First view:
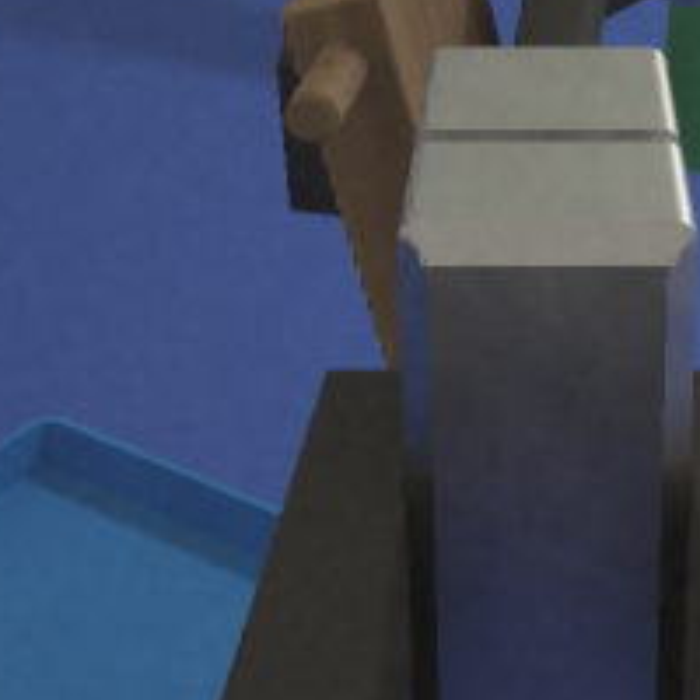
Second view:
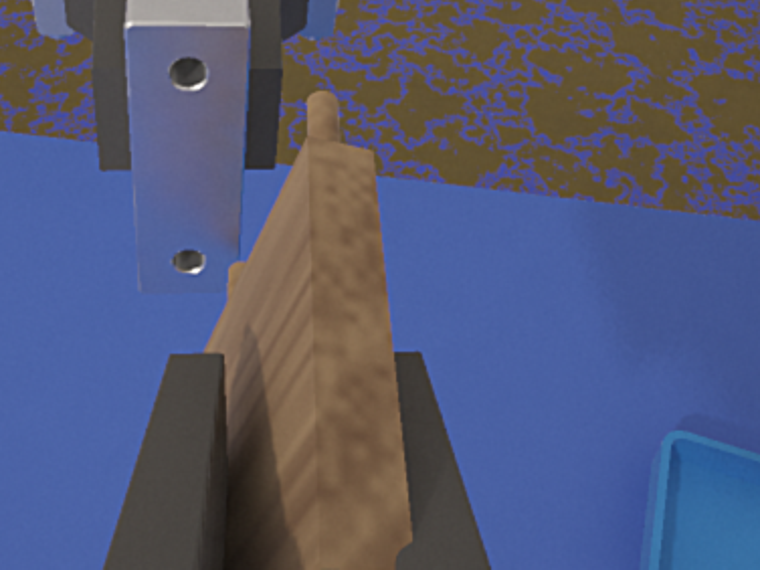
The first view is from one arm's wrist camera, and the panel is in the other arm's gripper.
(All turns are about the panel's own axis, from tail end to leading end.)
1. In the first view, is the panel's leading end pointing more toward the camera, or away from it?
Toward
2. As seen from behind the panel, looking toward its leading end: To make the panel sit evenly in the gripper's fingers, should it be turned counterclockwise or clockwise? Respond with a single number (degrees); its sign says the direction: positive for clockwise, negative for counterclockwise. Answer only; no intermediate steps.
-19
